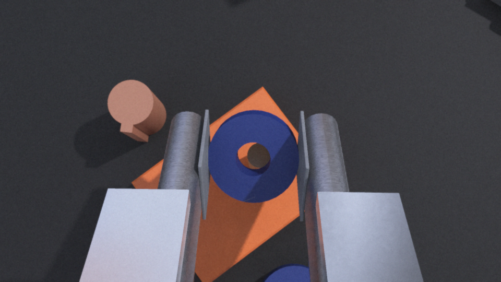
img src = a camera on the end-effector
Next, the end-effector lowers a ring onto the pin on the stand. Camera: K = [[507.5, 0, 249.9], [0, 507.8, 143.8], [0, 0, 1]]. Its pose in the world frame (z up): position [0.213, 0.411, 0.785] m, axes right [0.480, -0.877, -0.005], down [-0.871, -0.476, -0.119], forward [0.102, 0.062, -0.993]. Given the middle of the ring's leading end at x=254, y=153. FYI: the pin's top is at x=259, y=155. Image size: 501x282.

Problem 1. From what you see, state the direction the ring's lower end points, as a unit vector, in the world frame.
[0.33, 0.12, -0.94]

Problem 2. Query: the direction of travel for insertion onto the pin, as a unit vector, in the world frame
[0.00, 0.00, -1.00]

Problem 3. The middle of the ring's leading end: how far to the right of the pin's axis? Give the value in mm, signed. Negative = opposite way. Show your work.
Lower end at x=254, y=153, pin at x=259, y=155
Gap along the axis ≈ 7.8 mm
Pushed straight on, it lands at x=254, y=155
Its miss has a component of 5.5 px left
Scale that way ≈ 2.78 px/mm
Offset = 5.5 / 2.78 = 2.0 mm
Answer: -2.0

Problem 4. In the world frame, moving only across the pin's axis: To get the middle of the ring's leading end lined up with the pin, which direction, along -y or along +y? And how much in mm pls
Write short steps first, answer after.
Move right ≈ 2.0 mm, along [0.48, -0.88, 0.00]
Move toward the bottom of the picture ≈ 0.0 mm, along [-0.88, -0.48, 0.00]
y: 2.0 × -0.88 + 0.0 × -0.48 = -1.8 mm
Answer: -y, 1.8 mm

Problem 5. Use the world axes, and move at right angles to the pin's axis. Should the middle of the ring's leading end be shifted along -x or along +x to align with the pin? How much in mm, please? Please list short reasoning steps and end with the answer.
Move right ≈ 2.0 mm, along [0.48, -0.88, 0.00]
Move toward the bottom of the picture ≈ 0.0 mm, along [-0.88, -0.48, 0.00]
x: 2.0 × 0.48 + 0.0 × -0.88 = 1.0 mm
Answer: +x, 1.0 mm

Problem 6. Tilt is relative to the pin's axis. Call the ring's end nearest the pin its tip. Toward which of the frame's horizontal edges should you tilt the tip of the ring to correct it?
Toward the bottom edge

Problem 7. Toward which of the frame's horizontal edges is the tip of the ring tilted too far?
Toward the top edge

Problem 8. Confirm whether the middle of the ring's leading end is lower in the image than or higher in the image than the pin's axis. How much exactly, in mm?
0.0 mm

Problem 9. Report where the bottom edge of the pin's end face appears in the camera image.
x=259, y=167

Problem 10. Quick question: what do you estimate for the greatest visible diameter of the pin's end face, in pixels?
25 px

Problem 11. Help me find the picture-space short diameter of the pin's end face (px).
25 px

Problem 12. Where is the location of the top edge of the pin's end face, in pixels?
x=259, y=142

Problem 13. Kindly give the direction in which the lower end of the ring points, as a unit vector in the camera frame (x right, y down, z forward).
[0.06, -0.23, 0.97]

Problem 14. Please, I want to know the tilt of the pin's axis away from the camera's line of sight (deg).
6°
